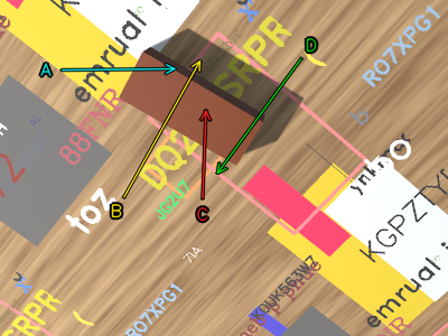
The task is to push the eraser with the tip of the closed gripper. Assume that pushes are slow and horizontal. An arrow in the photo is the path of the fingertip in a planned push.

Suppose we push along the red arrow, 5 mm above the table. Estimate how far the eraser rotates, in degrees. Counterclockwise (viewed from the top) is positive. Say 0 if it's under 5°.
30
